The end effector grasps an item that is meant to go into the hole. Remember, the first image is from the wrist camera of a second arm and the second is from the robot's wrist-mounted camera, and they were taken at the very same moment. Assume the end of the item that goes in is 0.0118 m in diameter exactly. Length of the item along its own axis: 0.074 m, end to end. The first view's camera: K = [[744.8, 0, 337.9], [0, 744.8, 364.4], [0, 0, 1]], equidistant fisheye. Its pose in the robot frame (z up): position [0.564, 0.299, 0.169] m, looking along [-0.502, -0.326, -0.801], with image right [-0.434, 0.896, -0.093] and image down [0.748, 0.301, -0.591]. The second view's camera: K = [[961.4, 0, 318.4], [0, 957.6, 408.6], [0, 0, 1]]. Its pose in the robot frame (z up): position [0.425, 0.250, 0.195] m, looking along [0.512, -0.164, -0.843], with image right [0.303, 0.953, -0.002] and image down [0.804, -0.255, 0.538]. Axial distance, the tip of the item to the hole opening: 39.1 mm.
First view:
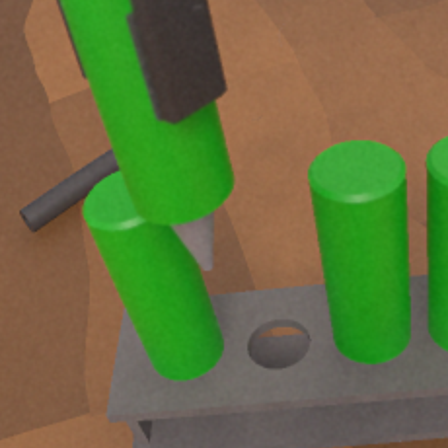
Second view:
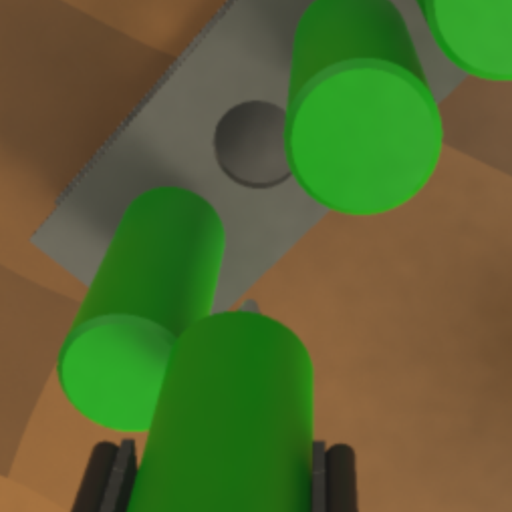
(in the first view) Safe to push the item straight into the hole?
Not yet. Shift the item 10.7 mm right and 6.8 mm to the far side. Then guide it straight in.
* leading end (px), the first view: (207,266)
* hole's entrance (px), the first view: (278,343)
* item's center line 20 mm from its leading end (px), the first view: (184,193)
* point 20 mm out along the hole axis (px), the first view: (265,290)
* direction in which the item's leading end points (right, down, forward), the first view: [0.09, 0.59, 0.80]
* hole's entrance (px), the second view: (257,145)
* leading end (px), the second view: (250,305)
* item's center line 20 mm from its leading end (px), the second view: (241,371)
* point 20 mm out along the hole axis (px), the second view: (250,183)
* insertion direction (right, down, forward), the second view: [0.00, -0.54, 0.84]
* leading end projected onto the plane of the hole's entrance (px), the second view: (263,212)
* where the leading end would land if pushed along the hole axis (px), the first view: (243,376)
